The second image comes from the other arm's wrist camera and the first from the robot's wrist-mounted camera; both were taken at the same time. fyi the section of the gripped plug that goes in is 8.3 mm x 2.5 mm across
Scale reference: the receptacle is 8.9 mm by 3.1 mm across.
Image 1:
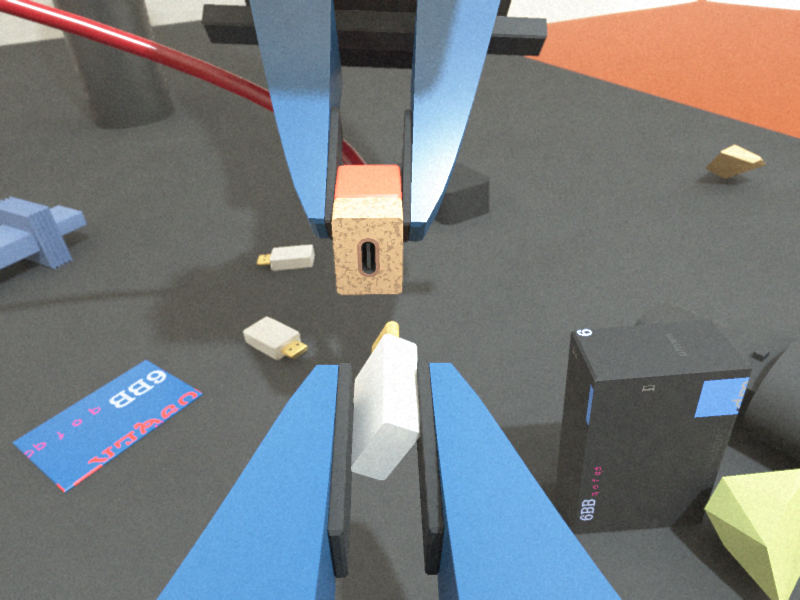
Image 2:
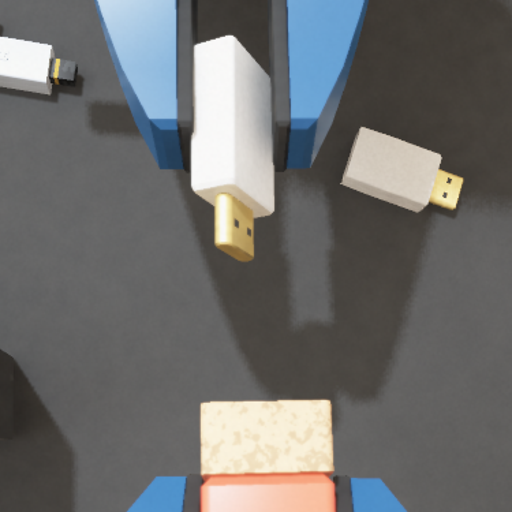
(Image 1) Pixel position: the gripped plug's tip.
(385, 336)
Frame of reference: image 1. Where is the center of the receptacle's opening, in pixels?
(368, 258)
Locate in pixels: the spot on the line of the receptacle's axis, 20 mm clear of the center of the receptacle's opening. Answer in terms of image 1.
(367, 320)
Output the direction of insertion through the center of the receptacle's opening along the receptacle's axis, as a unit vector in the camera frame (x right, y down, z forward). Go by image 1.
[-0.03, -0.65, 0.76]
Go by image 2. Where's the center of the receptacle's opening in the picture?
(264, 418)
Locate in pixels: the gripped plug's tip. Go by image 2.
(234, 253)
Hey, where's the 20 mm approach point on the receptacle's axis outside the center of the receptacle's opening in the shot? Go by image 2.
(260, 268)
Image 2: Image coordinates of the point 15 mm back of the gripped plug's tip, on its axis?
(234, 147)
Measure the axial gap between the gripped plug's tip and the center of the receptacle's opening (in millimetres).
22.8
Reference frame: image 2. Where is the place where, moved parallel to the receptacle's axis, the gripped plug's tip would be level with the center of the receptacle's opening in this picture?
(237, 421)
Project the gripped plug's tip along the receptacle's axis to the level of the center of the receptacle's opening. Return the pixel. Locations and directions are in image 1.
(383, 263)
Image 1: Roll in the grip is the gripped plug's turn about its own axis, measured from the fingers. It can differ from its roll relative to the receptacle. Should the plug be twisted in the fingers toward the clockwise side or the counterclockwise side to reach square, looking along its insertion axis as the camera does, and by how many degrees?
the counterclockwise side, 27 degrees
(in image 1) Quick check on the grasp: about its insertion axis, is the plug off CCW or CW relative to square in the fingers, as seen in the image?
CW
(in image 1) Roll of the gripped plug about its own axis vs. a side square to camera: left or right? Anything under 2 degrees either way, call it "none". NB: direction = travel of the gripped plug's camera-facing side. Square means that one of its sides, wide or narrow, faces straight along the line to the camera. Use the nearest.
Right
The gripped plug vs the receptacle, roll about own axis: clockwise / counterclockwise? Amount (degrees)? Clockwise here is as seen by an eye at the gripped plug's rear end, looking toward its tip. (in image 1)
27 degrees clockwise
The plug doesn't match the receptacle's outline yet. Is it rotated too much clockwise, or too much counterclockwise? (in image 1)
It's rotated too much clockwise.
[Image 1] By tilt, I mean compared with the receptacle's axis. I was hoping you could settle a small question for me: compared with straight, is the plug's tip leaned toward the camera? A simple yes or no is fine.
No
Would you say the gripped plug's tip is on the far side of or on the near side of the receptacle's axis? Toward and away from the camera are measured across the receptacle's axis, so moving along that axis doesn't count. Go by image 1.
Far side
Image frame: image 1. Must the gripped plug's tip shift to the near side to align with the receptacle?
Yes
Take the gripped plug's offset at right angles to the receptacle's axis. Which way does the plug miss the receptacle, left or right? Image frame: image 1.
right
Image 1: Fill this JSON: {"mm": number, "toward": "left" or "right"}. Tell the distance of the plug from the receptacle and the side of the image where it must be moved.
{"mm": 3.4, "toward": "left"}
